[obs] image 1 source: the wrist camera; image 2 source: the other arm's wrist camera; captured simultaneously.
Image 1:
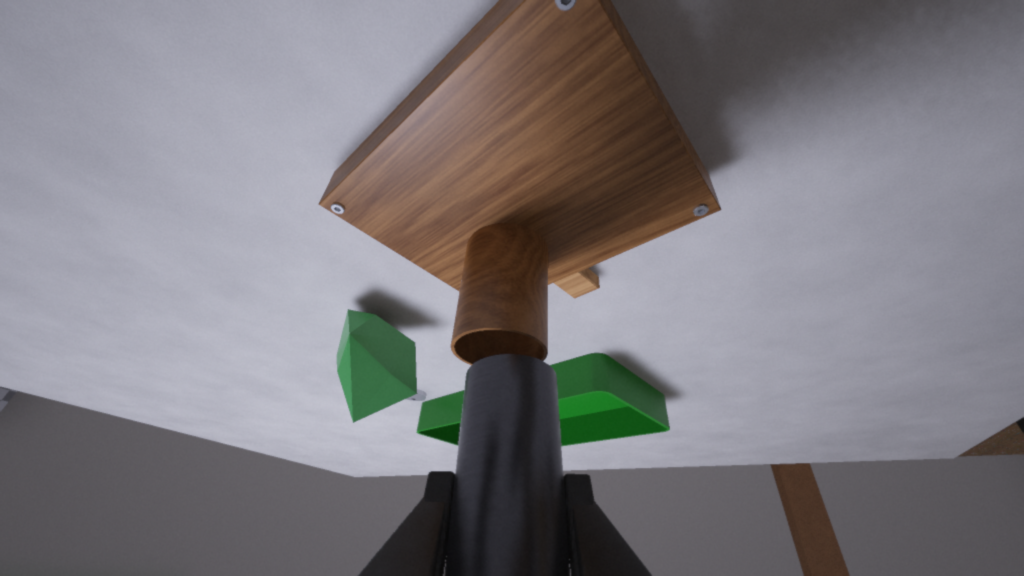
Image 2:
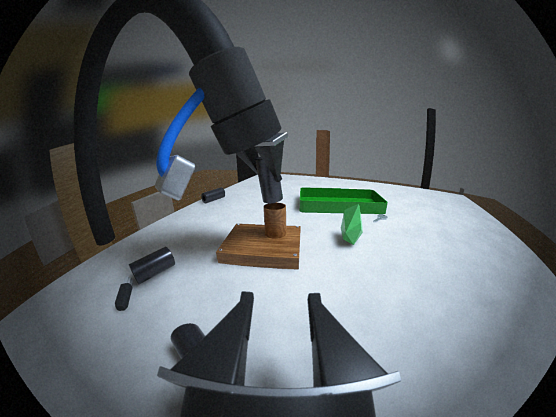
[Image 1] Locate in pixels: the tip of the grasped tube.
[511, 378]

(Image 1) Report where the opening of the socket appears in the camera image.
[499, 351]

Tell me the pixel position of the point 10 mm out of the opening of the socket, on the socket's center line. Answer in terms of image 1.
[496, 379]

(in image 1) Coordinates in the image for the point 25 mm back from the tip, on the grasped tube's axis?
[509, 455]

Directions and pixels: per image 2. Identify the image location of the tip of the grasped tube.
[272, 199]

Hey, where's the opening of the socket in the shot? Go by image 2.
[274, 206]

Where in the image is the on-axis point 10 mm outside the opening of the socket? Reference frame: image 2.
[274, 199]

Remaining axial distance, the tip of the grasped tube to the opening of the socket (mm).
9.4 mm

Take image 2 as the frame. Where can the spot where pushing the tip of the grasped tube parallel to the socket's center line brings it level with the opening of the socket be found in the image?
[273, 205]

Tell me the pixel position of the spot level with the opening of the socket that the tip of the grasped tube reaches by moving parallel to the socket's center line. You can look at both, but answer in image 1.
[512, 353]

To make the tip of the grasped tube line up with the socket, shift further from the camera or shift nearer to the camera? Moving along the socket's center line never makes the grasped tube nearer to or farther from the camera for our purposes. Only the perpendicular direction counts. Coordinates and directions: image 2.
nearer

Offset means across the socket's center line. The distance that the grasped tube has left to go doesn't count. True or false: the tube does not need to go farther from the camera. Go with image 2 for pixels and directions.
True

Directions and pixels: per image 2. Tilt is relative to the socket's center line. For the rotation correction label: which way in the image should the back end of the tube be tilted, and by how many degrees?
Right, 7°

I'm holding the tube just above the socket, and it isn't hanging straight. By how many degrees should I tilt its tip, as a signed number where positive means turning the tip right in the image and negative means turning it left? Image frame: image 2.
-7°

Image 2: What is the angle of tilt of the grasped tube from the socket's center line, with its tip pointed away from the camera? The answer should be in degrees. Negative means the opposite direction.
3
